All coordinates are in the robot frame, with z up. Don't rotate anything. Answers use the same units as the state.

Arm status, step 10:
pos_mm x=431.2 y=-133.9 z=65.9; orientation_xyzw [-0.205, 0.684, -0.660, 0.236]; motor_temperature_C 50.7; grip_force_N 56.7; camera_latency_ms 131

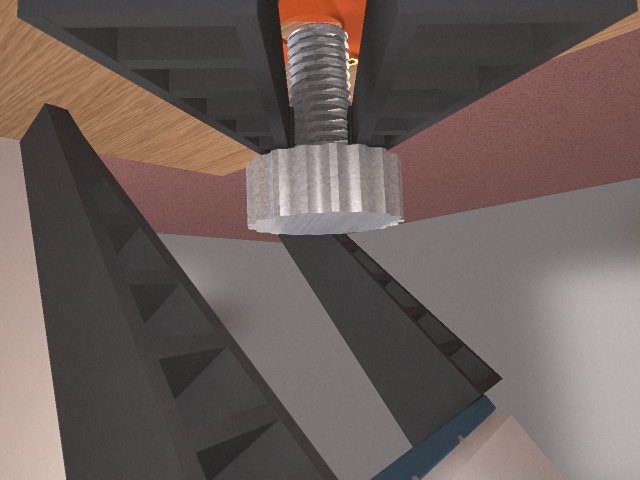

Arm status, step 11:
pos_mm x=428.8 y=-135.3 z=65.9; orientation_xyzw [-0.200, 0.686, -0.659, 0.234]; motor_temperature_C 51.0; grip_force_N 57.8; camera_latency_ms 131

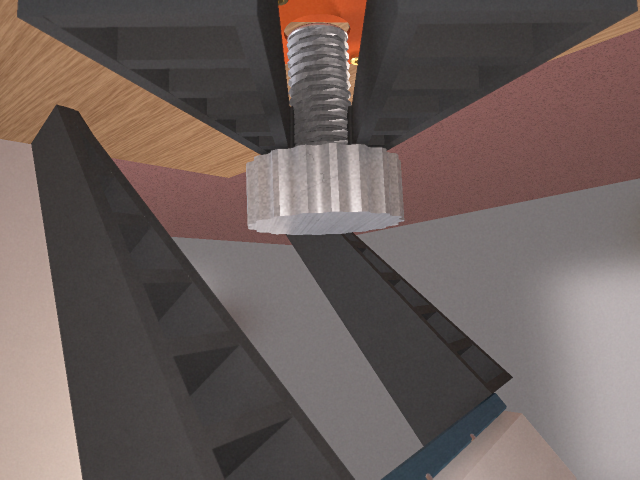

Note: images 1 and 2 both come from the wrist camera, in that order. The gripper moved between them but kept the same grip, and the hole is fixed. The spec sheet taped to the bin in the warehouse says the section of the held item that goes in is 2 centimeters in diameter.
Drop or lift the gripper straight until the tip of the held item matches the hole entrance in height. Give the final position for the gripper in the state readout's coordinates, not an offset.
x=428.8 y=-135.3 z=64.4
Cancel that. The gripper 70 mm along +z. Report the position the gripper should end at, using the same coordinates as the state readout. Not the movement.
x=428.8 y=-135.3 z=135.9
